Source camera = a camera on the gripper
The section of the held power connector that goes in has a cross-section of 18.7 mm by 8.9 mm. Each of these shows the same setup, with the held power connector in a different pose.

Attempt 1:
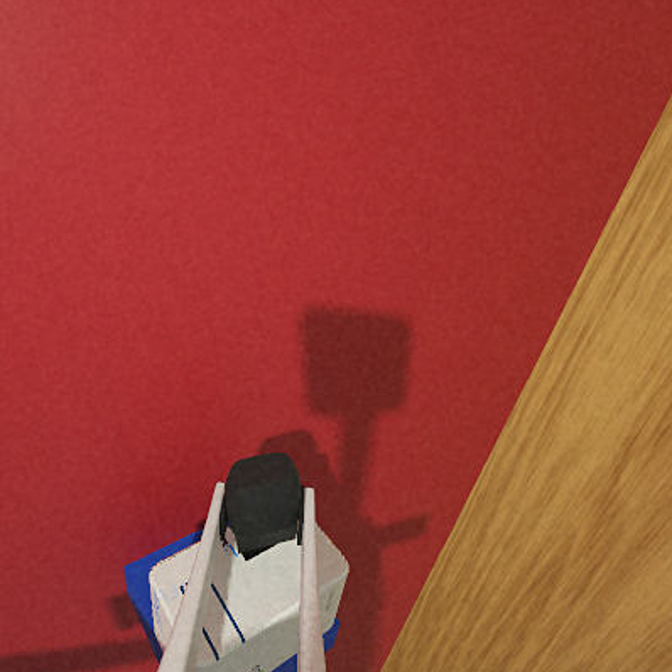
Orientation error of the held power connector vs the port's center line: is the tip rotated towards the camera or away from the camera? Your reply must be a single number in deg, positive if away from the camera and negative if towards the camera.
4
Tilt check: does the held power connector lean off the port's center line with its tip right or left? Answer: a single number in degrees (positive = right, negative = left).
5

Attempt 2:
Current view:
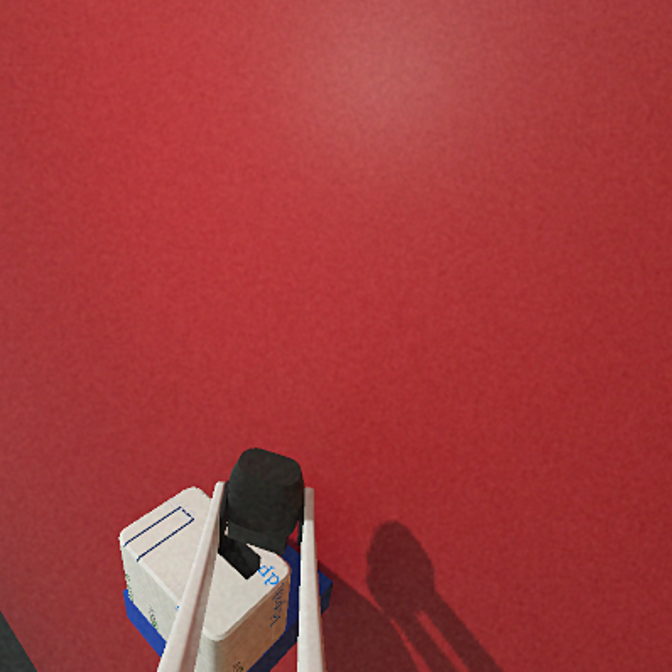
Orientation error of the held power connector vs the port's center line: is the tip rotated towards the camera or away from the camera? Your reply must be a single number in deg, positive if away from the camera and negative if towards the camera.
3
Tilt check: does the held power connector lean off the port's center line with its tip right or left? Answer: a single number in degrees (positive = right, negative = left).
-4
